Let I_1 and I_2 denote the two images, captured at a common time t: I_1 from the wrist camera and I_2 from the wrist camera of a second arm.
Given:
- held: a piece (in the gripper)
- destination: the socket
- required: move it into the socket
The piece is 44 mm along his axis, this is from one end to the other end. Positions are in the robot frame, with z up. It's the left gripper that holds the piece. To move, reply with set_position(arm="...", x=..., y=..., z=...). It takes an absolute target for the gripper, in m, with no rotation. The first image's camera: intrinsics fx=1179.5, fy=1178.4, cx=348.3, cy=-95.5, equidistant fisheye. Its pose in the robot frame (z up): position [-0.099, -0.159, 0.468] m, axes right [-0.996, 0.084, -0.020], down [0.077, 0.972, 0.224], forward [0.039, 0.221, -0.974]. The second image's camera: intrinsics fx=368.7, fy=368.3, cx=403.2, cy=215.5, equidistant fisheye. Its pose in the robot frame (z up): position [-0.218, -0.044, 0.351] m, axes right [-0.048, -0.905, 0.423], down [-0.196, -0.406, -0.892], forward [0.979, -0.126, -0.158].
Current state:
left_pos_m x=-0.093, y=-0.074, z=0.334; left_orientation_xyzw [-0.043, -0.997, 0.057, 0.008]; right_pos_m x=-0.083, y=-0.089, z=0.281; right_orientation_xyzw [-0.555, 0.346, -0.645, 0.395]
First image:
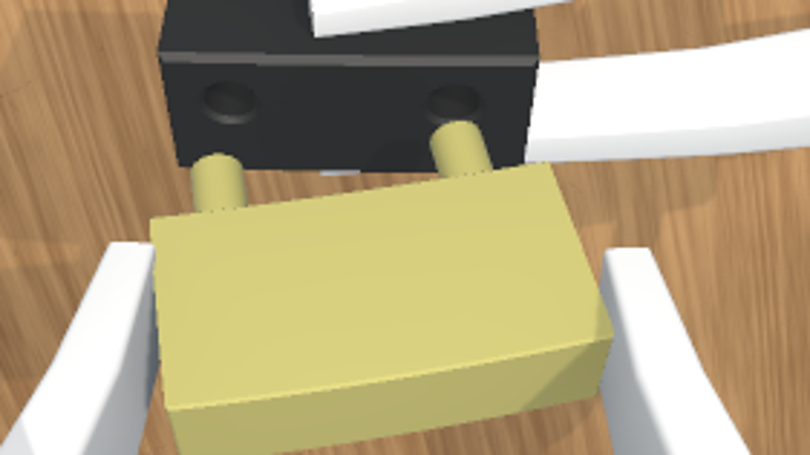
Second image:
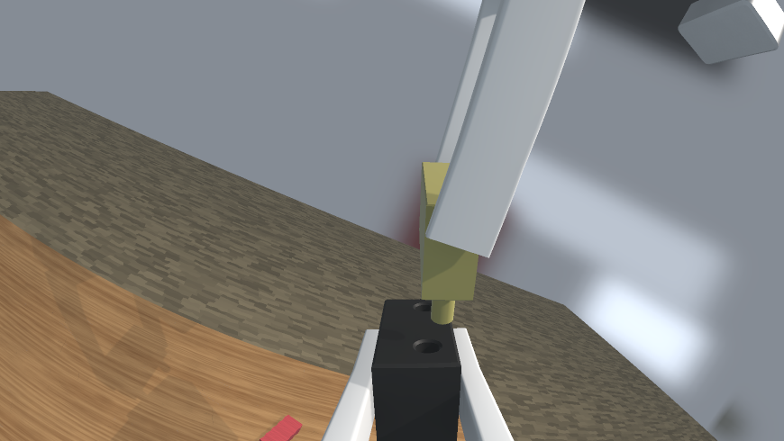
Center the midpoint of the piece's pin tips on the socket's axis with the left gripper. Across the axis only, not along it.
set_position(arm="left", x=-0.093, y=-0.070, z=0.332)
